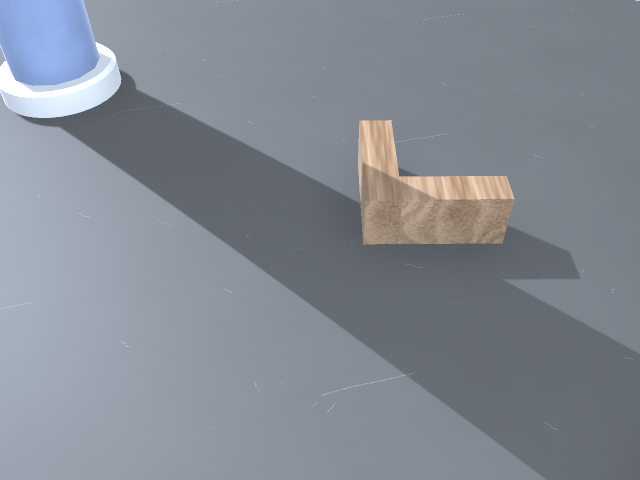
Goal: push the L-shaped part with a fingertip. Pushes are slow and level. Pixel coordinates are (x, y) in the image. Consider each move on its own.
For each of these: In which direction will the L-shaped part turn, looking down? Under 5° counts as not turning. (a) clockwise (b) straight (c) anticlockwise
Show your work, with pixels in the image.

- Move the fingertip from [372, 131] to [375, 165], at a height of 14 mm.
Center of mass: [408, 192]
Looking along the push, its line passes 18 mm right of the center of mass.
Pushing on the right turns it counterclockwise.
Answer: c

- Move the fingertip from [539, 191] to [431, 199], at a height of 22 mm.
Center of mass: [408, 192]
Looking along the push, its line passes 13 mm left of the center of mass.
Pushing on the left turns it clockwise.
Answer: a
